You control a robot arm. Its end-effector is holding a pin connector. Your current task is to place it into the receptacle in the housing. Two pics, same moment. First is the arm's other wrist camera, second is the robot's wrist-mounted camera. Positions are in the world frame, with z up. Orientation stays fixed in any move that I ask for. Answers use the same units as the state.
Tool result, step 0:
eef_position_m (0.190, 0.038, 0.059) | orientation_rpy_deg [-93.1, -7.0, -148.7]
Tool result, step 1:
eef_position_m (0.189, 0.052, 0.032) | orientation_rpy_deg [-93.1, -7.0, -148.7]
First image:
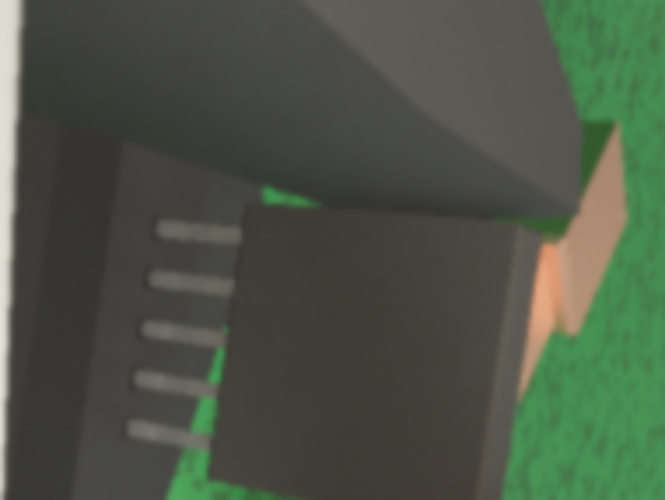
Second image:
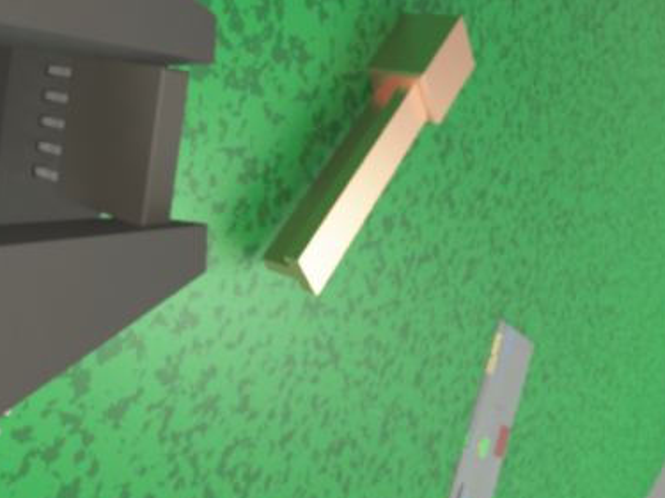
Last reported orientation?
[-93.1, -7.0, -148.7]

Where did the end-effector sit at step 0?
(0.190, 0.038, 0.059)

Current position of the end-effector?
(0.189, 0.052, 0.032)

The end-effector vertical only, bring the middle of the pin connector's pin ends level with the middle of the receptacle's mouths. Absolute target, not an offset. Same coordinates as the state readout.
(0.189, 0.052, 0.032)
